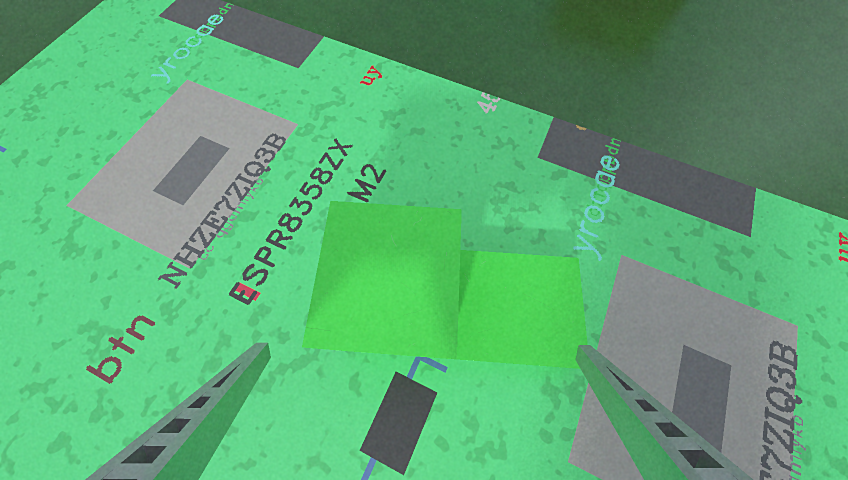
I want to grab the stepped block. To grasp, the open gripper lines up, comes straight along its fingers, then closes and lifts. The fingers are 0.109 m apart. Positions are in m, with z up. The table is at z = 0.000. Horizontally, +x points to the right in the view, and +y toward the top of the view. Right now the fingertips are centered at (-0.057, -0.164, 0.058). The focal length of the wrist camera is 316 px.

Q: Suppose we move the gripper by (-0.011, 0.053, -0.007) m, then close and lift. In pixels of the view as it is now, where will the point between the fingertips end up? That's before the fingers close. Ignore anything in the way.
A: (398, 222)

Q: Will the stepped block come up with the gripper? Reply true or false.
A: true
